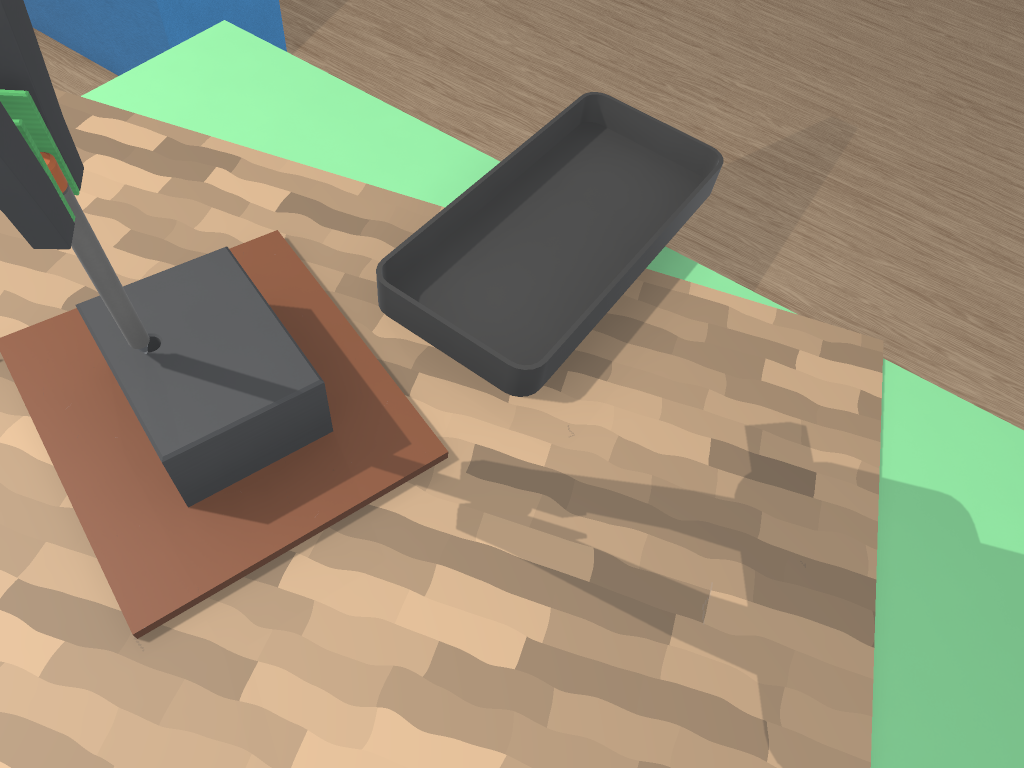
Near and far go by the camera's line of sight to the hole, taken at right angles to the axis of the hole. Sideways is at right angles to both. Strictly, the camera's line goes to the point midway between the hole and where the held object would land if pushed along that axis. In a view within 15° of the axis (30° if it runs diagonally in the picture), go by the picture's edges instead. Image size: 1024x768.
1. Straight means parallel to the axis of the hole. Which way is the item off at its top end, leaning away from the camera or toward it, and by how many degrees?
Toward the camera, 10°
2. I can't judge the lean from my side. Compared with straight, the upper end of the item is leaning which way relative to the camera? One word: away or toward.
toward
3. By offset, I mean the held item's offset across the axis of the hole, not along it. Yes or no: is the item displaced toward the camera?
Yes
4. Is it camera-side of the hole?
Yes.
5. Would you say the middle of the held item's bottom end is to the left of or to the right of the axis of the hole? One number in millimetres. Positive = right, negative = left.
-2.7
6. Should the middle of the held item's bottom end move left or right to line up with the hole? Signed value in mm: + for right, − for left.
2.7
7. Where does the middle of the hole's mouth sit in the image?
(149, 343)
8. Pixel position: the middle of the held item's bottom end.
(146, 353)
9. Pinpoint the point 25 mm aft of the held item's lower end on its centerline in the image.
(127, 320)
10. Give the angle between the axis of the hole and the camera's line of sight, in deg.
42
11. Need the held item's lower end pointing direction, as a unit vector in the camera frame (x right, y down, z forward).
[-0.18, 0.43, 0.89]
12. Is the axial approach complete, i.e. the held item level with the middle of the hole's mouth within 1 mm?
yes
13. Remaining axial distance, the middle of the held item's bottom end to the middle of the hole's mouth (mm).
0.2 mm
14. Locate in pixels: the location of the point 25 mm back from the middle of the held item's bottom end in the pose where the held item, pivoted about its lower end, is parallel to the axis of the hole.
(124, 310)
